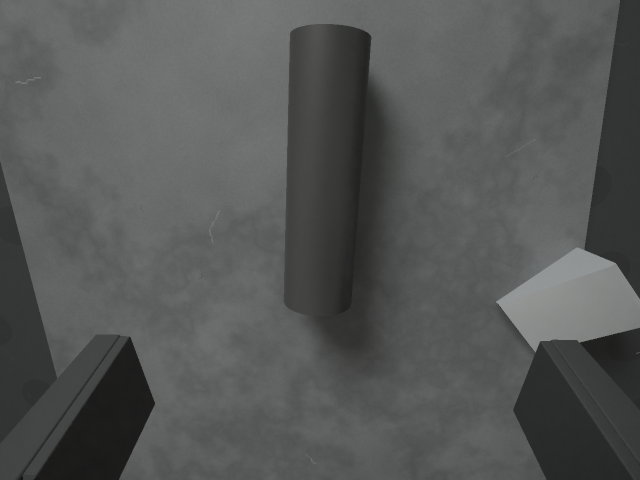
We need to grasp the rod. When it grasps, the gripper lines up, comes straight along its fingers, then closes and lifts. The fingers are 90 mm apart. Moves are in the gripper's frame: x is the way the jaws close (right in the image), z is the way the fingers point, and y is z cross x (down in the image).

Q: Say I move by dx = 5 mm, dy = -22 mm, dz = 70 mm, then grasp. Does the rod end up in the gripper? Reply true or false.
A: true
